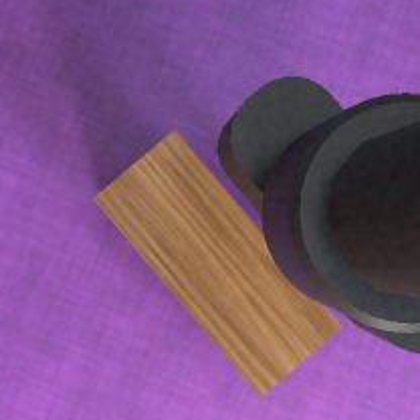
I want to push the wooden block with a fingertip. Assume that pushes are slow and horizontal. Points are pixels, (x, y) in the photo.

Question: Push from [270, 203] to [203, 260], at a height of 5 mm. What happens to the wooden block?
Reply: It slides along with almost no turn.
